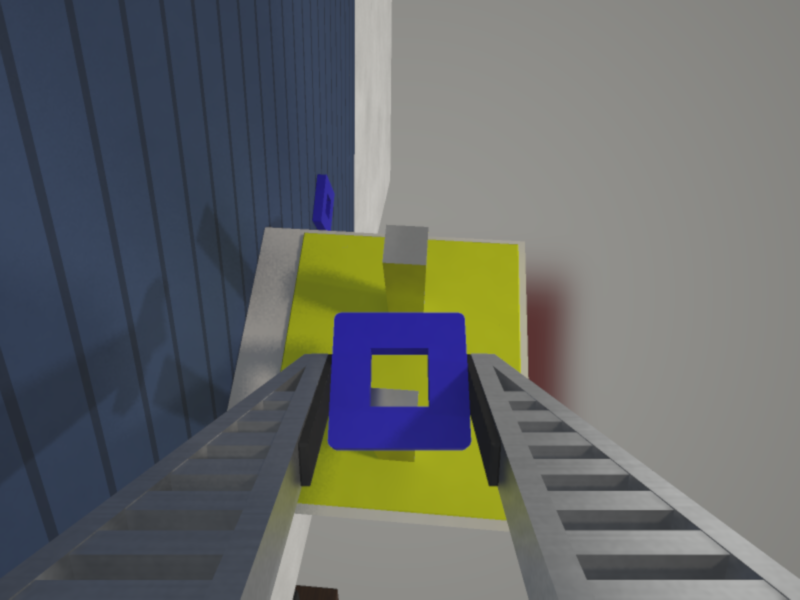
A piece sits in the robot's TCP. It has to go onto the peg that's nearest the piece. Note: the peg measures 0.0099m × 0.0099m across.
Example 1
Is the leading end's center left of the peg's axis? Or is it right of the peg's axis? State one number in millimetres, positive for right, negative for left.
+2

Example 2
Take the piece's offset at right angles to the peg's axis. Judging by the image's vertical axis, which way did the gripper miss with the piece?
Up

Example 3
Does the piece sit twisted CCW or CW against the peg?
It sits twisted 4° CCW.

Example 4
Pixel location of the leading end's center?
[399, 382]

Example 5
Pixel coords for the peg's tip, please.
[392, 413]

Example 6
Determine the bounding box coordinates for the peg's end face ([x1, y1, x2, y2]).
[364, 387, 418, 441]

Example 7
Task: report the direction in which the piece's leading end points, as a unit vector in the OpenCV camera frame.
[0.00, 0.39, 0.92]

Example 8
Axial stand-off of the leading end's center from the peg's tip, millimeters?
Hard to tell from nearly end-on: probably 0 to 12 mm. A look from the side would help.

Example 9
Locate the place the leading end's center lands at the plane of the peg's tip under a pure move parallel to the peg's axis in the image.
[400, 391]
